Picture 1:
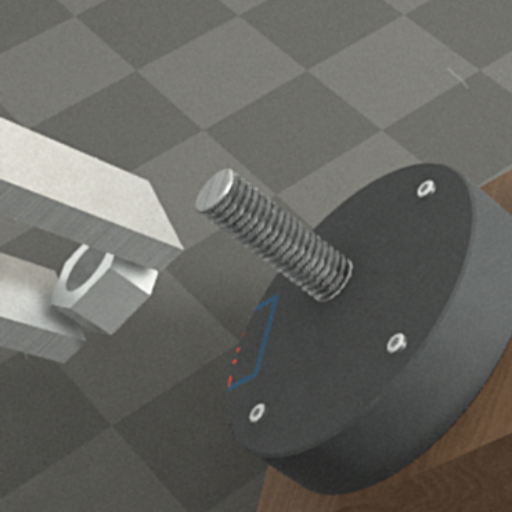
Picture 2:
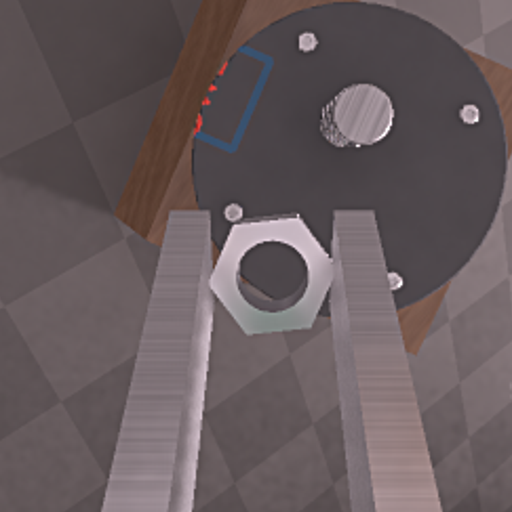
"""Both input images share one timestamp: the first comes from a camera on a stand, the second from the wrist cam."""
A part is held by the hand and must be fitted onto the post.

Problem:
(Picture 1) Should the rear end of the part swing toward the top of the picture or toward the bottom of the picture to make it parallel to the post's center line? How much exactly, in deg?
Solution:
0 degrees
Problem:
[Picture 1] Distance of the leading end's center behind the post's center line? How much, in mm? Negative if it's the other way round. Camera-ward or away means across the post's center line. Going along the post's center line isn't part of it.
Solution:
-19
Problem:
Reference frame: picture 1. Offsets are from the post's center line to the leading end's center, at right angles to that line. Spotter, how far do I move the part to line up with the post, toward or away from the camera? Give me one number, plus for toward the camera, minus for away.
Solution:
-19 mm
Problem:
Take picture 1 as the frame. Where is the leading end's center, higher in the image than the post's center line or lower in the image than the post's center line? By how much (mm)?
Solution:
Lower, 27 mm
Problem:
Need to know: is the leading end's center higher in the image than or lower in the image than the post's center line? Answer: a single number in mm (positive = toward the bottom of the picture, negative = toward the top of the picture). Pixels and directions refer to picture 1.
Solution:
27
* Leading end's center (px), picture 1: (127, 292)
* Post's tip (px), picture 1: (213, 189)
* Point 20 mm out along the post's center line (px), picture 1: (140, 135)
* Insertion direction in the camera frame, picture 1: [0.63, 0.58, 0.52]
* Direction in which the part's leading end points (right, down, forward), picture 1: [0.63, 0.58, 0.52]
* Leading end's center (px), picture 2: (272, 267)
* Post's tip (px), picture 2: (362, 114)
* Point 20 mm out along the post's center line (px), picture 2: (377, 107)
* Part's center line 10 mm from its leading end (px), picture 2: (272, 276)
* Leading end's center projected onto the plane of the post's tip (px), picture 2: (272, 260)
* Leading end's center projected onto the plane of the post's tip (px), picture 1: (160, 314)
